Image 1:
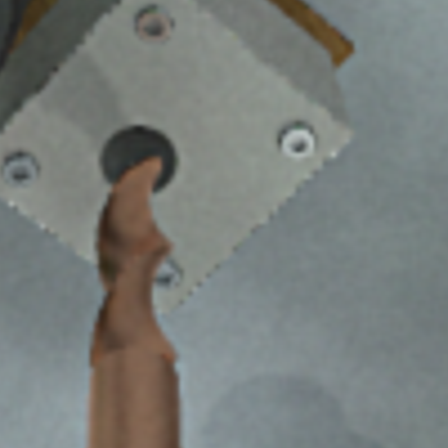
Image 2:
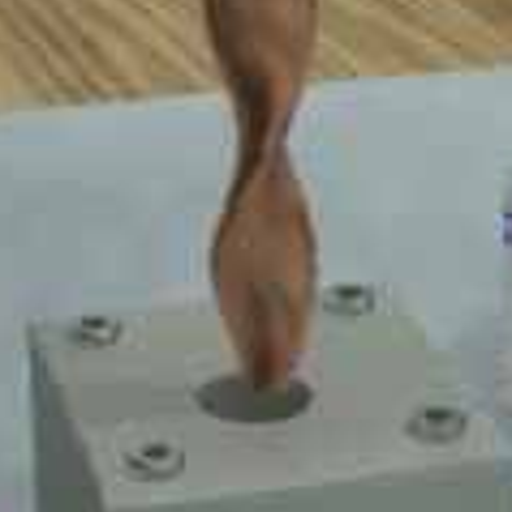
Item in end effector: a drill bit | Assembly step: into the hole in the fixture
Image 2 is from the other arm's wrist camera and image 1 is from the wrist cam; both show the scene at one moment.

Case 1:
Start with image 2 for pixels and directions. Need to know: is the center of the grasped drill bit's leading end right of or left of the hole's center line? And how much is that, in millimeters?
right, 0.9 mm
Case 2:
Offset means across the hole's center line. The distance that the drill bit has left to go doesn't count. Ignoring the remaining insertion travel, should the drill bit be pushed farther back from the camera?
Yes.
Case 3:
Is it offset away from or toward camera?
Toward
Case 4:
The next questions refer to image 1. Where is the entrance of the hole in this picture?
(138, 161)
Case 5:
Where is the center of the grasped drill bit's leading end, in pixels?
(134, 182)
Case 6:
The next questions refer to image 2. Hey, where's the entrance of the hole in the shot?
(254, 396)
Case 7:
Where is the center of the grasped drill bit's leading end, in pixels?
(264, 371)
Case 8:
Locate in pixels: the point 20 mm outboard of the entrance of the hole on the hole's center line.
(252, 194)
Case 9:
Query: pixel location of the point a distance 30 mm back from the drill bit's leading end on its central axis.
(260, 58)
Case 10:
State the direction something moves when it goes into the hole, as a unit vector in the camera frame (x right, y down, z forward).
[0.01, 0.93, 0.36]
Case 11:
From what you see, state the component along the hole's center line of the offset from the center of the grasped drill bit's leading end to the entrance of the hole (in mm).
3.2 mm
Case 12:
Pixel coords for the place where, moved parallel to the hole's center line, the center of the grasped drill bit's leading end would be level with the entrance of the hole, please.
(264, 403)
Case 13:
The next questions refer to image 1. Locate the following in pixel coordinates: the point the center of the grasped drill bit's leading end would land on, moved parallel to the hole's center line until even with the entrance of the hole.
(134, 171)
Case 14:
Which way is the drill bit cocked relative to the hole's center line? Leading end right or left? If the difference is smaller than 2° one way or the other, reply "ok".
ok
